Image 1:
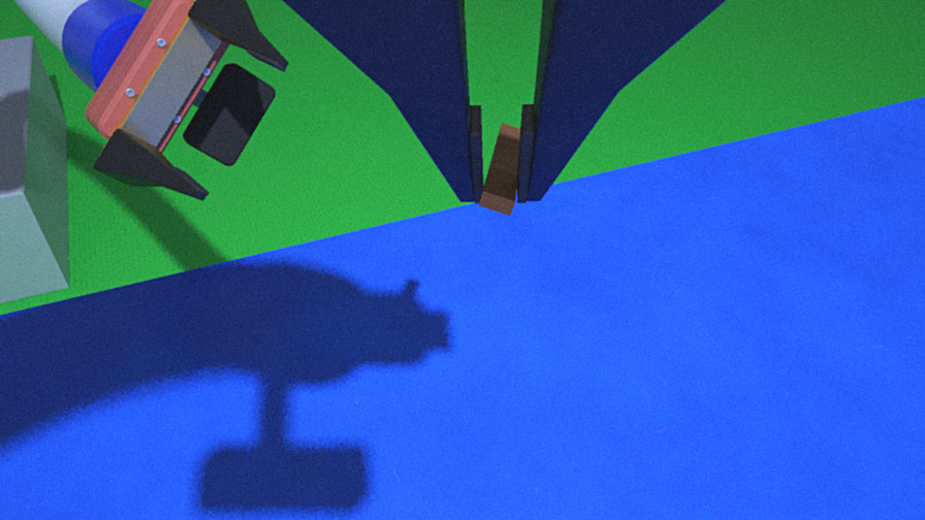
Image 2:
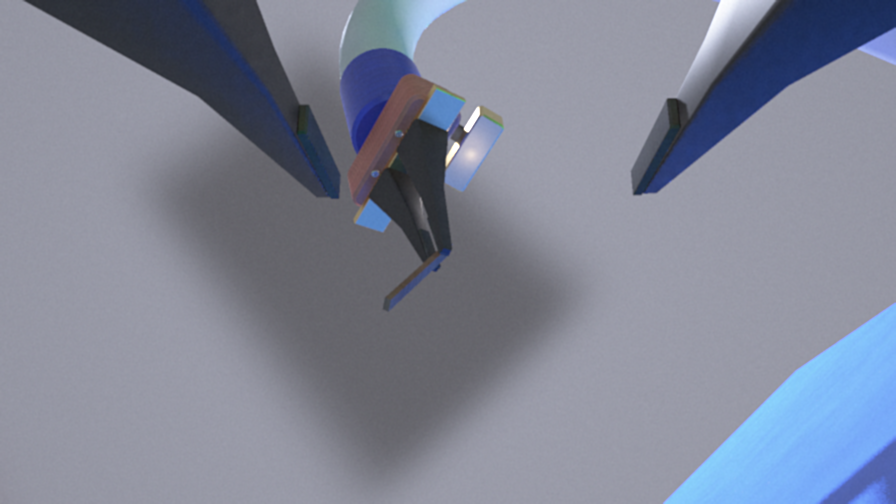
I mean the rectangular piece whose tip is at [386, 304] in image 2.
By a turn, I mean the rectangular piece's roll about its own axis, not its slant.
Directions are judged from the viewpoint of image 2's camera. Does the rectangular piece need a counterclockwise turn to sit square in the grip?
No

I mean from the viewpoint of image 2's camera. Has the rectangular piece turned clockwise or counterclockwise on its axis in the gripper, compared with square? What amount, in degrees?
Counterclockwise, 18.3 degrees

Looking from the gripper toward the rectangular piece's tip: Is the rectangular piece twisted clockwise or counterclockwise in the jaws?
Clockwise

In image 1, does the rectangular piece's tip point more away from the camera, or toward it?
Away

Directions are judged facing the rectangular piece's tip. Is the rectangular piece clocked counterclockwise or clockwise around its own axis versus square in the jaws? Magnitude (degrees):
Counterclockwise, 18.3 degrees
